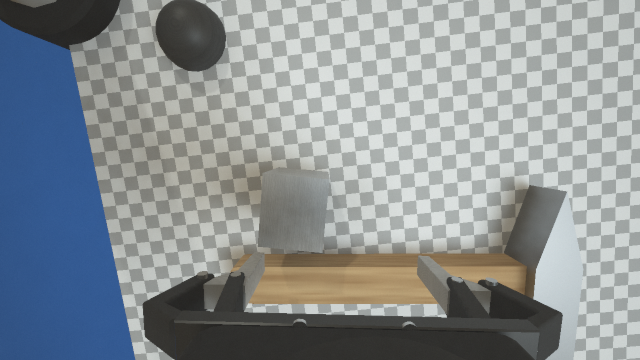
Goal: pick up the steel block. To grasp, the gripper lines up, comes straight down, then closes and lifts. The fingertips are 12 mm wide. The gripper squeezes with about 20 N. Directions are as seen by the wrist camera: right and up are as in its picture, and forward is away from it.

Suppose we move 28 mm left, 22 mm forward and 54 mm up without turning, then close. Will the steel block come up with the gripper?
Yes

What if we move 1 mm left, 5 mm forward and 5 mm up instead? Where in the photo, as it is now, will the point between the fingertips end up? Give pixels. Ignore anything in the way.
[338, 251]

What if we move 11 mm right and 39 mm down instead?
[360, 331]
